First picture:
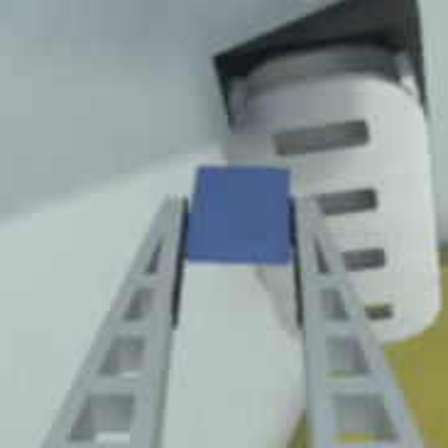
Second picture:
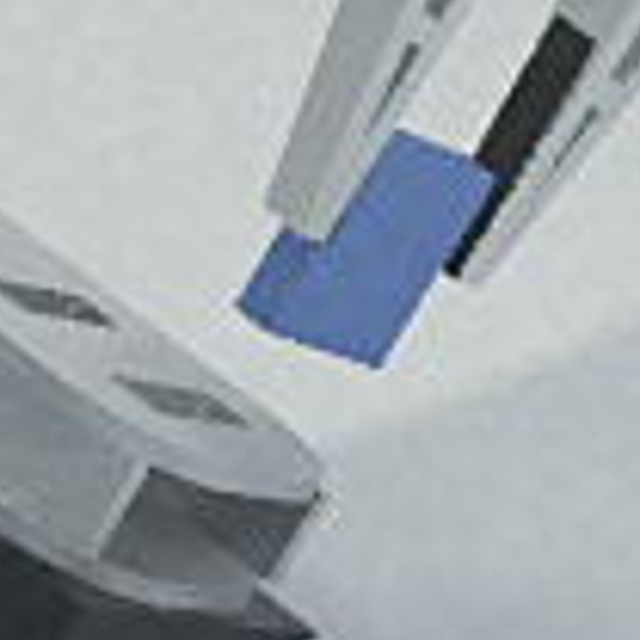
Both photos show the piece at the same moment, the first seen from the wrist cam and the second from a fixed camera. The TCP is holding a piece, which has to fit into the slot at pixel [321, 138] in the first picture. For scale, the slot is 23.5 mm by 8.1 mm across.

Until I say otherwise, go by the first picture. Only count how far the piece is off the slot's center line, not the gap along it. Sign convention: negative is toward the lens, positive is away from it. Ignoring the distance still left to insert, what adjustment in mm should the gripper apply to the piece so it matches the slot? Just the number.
-4
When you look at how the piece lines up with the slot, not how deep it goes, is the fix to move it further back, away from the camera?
No
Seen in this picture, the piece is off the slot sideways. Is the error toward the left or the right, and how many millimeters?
Toward the left, 19 mm
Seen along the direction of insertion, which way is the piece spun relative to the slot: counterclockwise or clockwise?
It's spun clockwise.
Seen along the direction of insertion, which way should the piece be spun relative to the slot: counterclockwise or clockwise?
It should be spun counterclockwise.
